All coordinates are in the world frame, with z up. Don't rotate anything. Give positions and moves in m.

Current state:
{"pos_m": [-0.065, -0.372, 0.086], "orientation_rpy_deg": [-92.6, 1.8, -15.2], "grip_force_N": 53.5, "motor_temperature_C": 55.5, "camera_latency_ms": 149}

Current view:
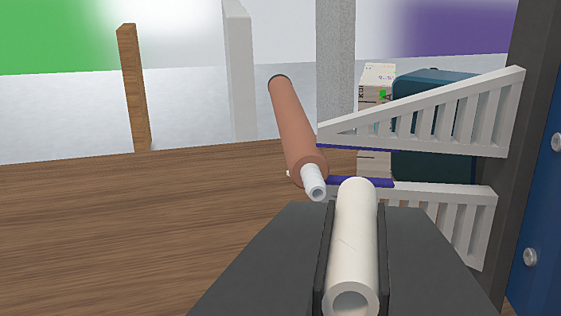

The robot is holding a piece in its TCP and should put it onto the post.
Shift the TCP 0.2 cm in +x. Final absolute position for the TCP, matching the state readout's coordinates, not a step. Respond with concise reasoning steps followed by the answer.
Now at [-0.065, -0.372, 0.086]
Move by [0.002, 0.000, 0.000]
x: -0.065 + 0.002 = -0.063
y: -0.372 + 0.000 = -0.372
z: 0.086 + 0.000 = 0.086
Final answer: [-0.063, -0.372, 0.086]

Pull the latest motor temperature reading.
55.5 C
